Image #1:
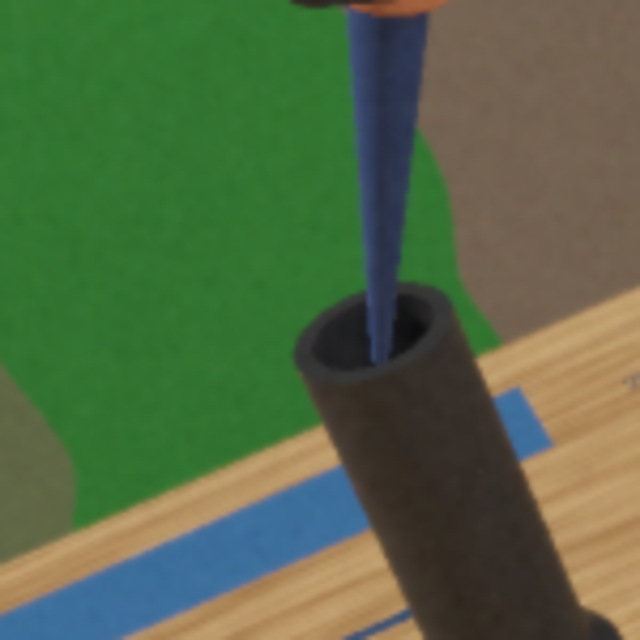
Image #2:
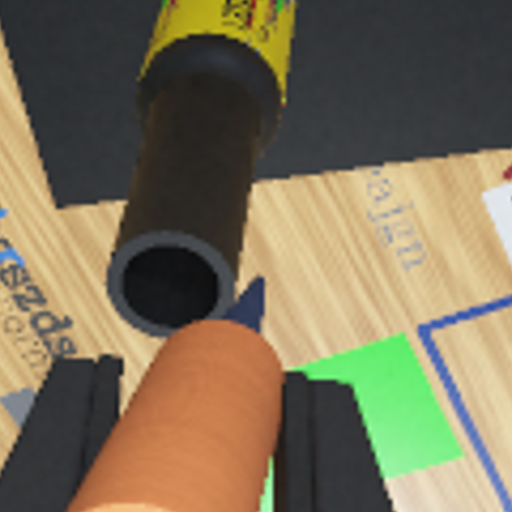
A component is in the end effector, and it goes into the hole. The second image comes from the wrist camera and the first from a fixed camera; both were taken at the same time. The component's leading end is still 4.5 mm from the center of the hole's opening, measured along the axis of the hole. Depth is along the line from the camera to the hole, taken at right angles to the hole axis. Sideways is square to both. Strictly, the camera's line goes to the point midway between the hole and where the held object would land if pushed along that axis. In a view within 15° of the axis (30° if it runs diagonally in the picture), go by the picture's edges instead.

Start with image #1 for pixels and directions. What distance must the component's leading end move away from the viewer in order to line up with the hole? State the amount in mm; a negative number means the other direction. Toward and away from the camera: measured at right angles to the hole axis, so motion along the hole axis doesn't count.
+12.9

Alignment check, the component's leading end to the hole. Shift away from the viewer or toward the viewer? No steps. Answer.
Away

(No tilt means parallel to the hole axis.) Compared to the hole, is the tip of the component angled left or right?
Left.

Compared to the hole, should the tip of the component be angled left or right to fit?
Right.
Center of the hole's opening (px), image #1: [373, 331]
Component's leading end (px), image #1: [380, 359]
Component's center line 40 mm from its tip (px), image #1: [388, 29]
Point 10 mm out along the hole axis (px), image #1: [340, 257]
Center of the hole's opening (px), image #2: [170, 287]
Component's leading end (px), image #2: [259, 281]
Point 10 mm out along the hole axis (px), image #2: [161, 331]
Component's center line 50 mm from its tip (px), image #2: [212, 399]
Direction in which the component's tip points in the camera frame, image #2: [0.11, -0.26, 0.96]
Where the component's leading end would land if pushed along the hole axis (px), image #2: [261, 262]
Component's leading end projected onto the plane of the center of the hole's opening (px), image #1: [395, 393]

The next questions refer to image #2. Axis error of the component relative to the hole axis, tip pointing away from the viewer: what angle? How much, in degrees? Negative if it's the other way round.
+20

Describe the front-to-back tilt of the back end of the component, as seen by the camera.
Leaning toward the camera

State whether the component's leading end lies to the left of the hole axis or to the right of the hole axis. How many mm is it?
Right, 11.3 mm

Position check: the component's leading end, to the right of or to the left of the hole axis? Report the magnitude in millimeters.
Right, 11.3 mm
